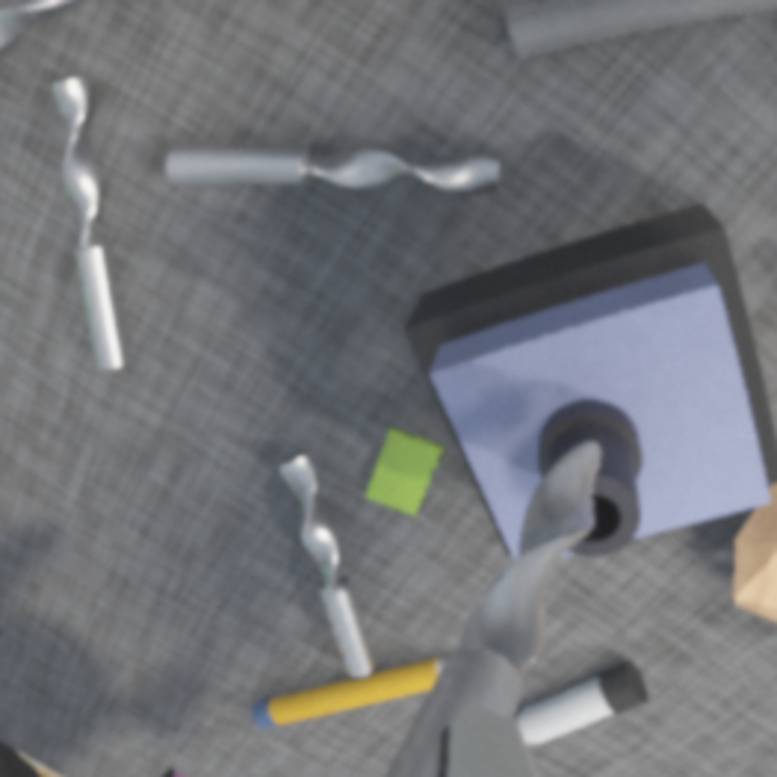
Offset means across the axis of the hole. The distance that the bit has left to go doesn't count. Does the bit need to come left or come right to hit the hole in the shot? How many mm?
Right, 1.2 mm
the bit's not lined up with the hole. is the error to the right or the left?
to the left
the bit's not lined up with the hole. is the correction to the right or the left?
to the right
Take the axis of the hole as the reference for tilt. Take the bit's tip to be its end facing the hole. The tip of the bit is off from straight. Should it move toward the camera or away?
away
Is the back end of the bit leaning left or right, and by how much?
Left, 16°
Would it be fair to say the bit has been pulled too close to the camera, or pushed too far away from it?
pulled
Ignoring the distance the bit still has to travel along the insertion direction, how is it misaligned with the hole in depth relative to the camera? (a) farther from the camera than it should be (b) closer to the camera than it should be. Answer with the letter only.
b
